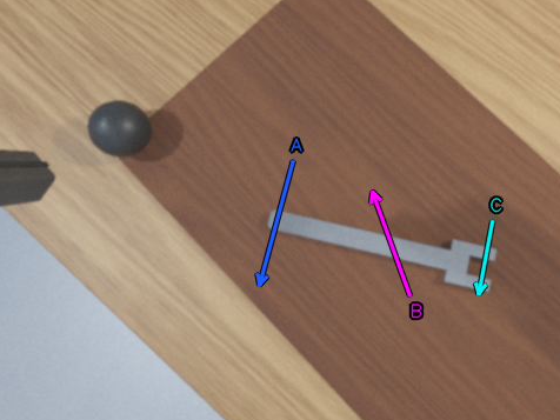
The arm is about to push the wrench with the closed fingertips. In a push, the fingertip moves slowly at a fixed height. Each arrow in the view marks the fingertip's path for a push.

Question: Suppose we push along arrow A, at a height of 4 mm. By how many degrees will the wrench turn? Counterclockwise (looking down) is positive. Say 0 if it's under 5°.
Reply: 28
